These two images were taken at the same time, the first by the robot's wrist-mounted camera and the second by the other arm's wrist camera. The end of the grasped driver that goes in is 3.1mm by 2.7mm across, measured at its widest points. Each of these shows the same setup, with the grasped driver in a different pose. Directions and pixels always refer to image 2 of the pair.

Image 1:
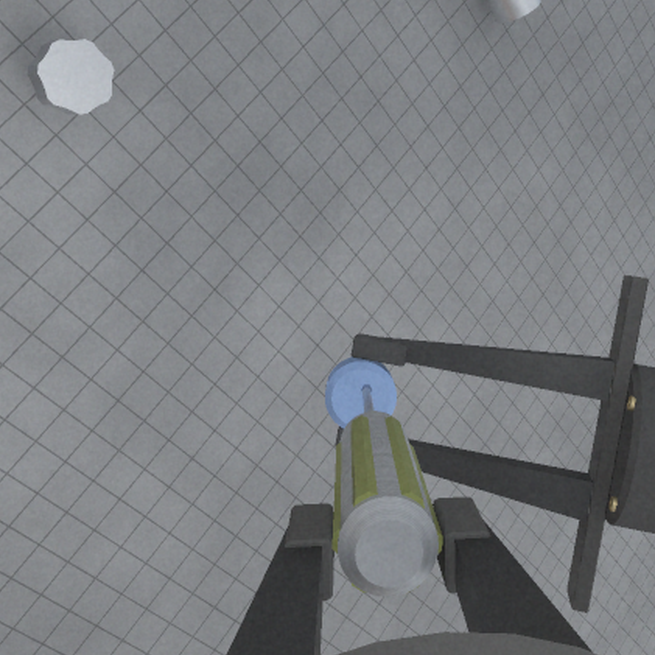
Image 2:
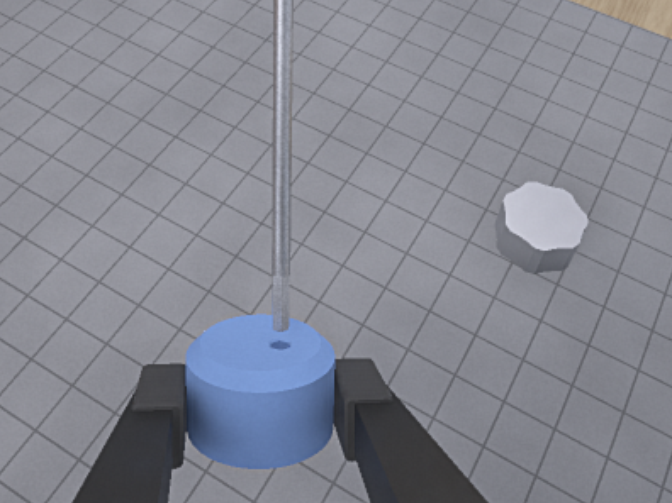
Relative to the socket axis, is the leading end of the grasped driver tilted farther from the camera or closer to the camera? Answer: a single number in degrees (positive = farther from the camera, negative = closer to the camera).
0
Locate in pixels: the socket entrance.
(280, 343)
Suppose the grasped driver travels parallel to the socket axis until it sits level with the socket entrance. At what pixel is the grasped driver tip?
(280, 343)
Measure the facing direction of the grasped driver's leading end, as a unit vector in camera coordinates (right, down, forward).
[-0.01, 0.98, 0.21]

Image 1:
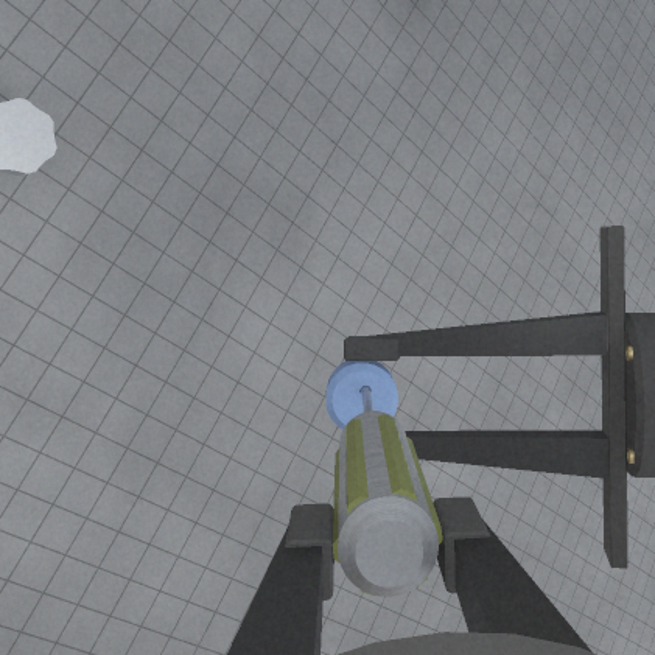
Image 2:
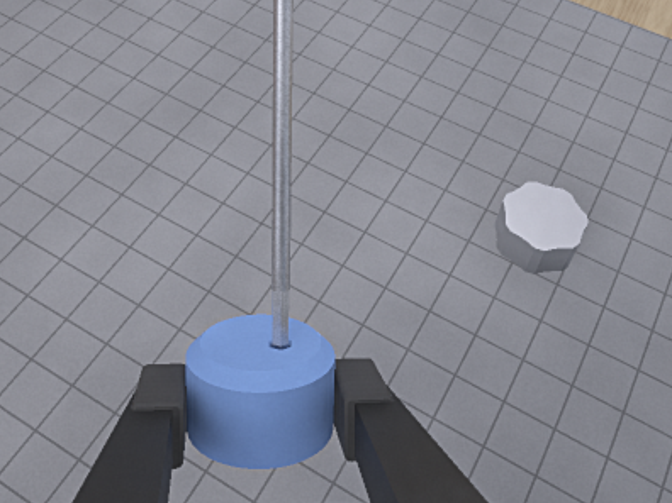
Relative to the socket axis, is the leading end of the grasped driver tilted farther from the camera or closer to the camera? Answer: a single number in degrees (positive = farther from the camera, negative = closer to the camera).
0
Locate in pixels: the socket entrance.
(280, 343)
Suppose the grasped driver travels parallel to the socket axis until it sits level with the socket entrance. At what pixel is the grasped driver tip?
(280, 343)
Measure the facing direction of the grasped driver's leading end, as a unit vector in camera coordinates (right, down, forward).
[-0.01, 0.98, 0.21]

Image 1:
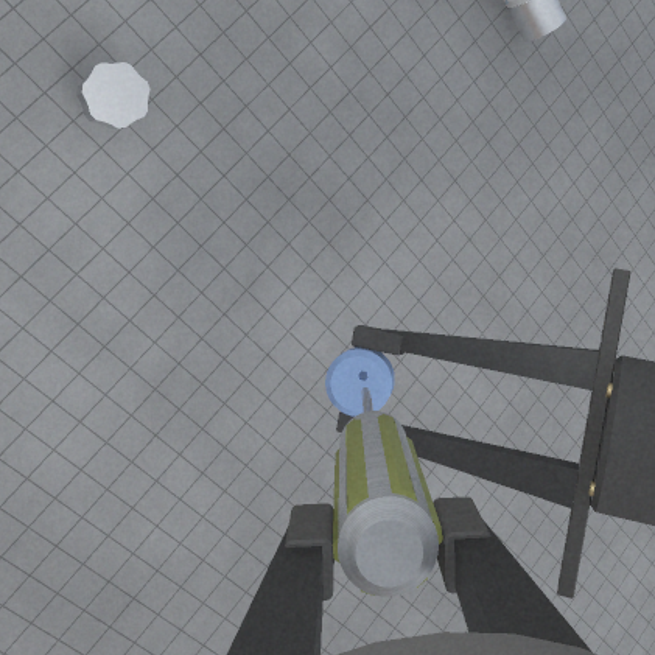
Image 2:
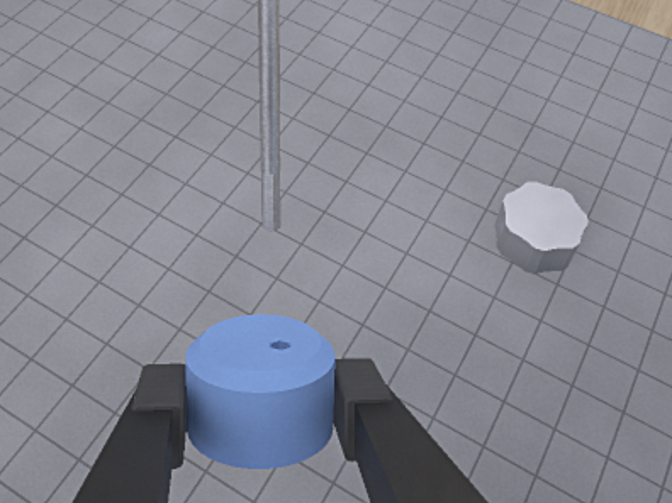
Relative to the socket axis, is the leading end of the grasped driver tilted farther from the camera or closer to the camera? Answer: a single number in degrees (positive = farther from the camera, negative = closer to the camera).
8
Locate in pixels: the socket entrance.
(280, 343)
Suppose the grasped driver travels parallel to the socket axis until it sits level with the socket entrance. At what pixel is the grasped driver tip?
(270, 355)
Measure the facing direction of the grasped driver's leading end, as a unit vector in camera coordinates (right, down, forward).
[0.00, 0.94, 0.35]
